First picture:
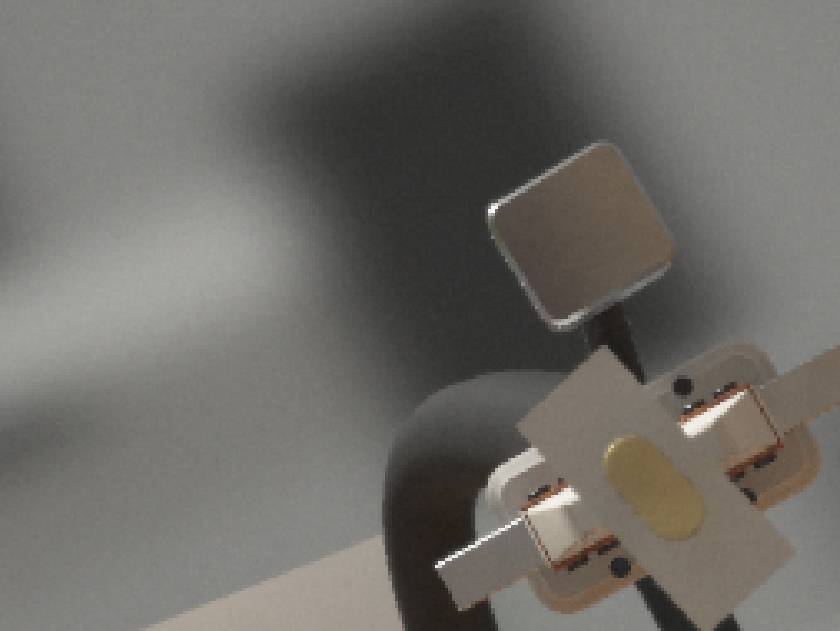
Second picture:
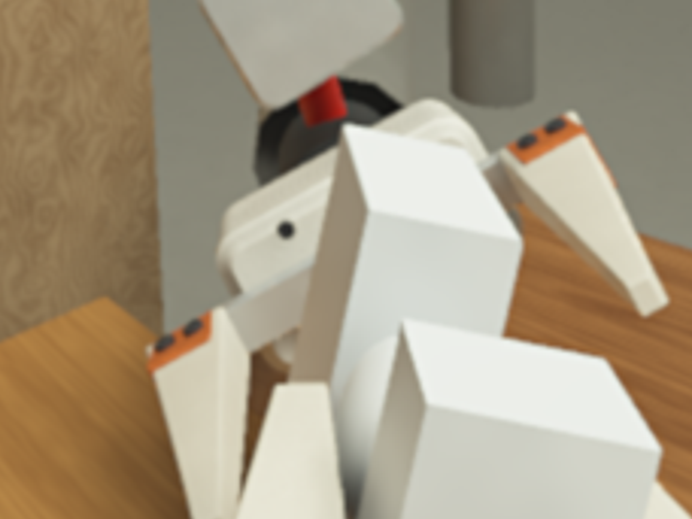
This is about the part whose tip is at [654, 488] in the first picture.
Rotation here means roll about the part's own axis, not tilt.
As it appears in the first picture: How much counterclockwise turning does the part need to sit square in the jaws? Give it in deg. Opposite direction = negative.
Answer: -14
